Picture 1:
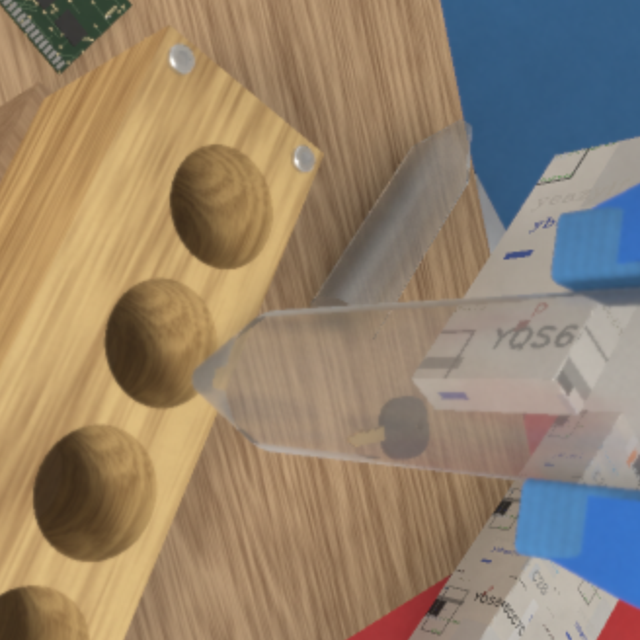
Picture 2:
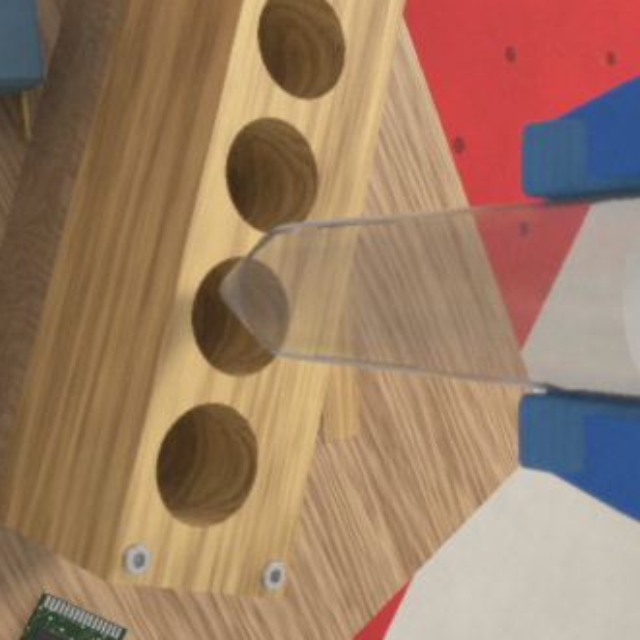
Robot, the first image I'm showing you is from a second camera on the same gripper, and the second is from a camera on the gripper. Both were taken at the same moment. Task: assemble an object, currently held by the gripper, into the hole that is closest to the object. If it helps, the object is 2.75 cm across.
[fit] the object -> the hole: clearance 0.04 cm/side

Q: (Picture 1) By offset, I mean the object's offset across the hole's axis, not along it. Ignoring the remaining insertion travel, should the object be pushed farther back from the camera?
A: No.
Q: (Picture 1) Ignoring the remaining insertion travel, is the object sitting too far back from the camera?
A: Yes.
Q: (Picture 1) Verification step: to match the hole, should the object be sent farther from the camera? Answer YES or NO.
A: NO
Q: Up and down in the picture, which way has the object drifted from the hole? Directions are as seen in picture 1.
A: Down
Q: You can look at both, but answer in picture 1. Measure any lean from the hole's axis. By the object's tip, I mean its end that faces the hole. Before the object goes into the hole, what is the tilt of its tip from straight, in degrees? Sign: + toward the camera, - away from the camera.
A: +3.5°
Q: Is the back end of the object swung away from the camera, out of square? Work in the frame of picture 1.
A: Yes
